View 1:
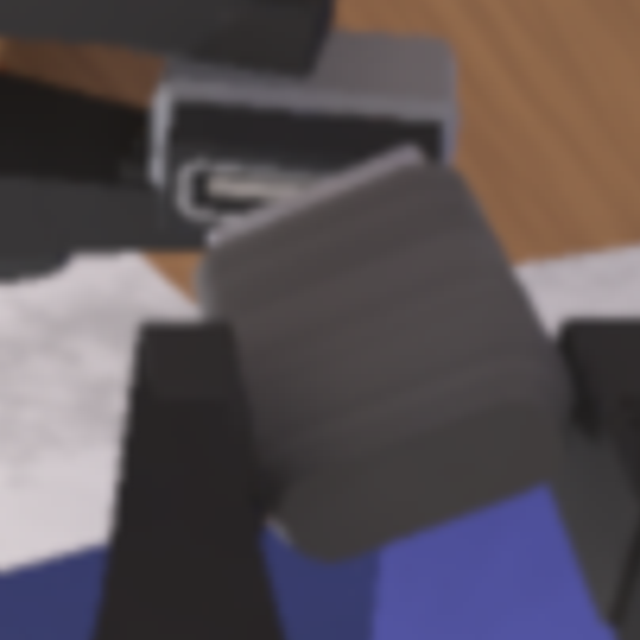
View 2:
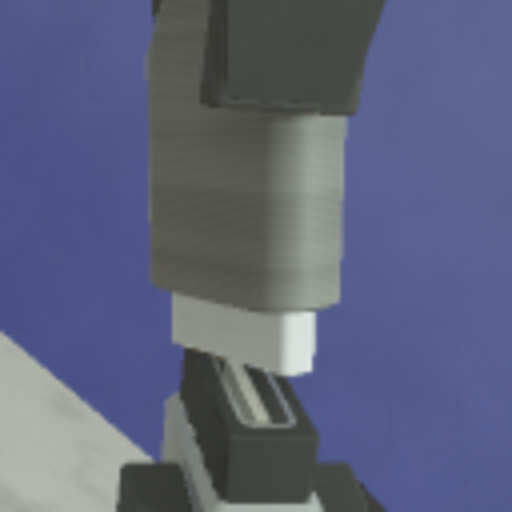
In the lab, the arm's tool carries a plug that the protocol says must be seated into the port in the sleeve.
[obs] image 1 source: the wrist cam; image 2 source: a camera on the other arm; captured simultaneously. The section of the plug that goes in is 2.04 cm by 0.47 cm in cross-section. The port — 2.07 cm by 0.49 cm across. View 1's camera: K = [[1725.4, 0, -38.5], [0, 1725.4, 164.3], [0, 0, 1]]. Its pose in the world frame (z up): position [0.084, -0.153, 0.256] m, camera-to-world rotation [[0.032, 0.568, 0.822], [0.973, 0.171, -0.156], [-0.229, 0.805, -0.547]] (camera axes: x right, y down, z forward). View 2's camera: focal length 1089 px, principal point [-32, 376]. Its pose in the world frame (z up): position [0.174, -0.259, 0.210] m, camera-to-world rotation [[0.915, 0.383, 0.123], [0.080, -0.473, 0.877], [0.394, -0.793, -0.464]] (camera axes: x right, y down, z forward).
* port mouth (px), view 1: [297, 199]
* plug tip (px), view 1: [318, 206]
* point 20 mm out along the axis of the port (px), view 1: [287, 327]
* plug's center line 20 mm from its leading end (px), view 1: [363, 328]
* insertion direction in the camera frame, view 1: [0.20, -0.52, 0.83]
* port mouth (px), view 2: [247, 380]
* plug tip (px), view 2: [238, 355]
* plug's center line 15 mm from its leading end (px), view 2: [239, 224]
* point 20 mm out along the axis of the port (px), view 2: [269, 212]
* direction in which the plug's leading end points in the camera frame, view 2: [0.06, 0.96, 0.27]
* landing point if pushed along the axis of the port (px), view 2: [236, 372]
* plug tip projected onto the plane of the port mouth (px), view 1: [319, 193]
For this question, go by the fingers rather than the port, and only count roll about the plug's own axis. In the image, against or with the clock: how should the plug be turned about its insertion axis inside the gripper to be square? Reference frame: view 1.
with the clock
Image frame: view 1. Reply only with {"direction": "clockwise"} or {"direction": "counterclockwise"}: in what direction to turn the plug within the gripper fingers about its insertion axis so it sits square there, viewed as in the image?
{"direction": "clockwise"}
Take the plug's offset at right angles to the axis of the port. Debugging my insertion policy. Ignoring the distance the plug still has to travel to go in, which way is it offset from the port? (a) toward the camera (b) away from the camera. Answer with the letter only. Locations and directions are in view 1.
a
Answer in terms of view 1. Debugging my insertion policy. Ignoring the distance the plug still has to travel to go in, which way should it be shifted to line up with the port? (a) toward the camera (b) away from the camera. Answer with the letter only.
b
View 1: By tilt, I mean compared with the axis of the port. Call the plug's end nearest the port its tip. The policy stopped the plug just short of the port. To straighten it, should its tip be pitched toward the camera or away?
Its tip should be pitched toward the camera.
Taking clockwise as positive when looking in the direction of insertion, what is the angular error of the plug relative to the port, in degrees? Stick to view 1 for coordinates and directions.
-26°
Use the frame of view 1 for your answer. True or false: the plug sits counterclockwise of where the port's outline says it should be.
True.
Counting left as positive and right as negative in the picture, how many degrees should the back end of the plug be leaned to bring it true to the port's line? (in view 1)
12°
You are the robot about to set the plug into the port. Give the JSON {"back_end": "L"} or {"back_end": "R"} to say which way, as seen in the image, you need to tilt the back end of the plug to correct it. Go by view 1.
{"back_end": "L"}
